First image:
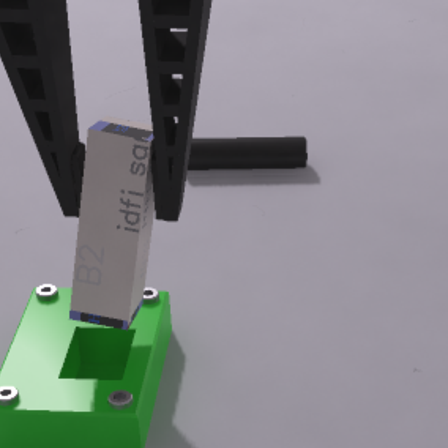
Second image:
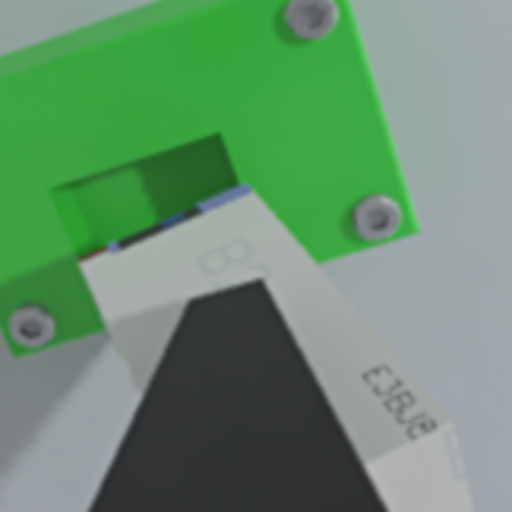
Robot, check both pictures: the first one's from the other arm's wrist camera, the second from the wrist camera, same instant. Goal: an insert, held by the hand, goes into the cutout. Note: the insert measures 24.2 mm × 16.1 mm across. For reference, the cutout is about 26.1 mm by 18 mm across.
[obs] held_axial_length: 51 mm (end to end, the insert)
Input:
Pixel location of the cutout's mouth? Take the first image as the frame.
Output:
(98, 352)
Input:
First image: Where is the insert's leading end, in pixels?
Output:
(106, 312)
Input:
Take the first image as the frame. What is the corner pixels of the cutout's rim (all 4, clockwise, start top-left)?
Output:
(75, 326), (136, 328), (122, 380), (58, 378)
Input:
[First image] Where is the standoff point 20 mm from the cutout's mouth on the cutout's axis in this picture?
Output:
(90, 292)
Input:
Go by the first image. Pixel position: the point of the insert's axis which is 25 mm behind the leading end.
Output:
(116, 224)
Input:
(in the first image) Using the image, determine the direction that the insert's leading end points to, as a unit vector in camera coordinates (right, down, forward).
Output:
[-0.19, 0.88, 0.43]
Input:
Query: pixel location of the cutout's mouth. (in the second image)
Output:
(154, 215)
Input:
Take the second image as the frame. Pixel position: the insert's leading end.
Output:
(180, 268)
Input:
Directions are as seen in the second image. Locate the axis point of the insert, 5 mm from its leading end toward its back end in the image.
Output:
(192, 287)
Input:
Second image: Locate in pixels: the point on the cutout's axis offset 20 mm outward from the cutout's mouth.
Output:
(151, 281)
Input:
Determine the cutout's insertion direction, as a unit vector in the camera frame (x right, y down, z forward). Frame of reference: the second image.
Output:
[0.02, -0.35, 0.94]
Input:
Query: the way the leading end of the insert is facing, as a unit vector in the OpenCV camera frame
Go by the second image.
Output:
[-0.30, -0.39, 0.87]
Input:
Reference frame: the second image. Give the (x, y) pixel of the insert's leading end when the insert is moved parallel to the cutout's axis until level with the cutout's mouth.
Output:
(180, 229)
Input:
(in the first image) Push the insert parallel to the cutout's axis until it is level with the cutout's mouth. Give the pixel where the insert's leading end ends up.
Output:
(111, 347)
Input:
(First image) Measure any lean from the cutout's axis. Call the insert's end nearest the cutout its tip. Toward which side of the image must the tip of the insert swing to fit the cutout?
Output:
Right
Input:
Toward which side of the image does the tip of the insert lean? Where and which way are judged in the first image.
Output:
Left
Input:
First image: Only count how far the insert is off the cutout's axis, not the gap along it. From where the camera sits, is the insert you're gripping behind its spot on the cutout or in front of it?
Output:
Behind
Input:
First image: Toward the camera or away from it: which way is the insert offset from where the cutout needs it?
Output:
Away
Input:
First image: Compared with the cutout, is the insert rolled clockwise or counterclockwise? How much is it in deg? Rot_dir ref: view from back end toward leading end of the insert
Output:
1° clockwise
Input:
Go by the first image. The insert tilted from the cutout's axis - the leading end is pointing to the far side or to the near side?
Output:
Near side
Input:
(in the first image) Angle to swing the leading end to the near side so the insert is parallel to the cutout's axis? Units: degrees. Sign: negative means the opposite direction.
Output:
-13
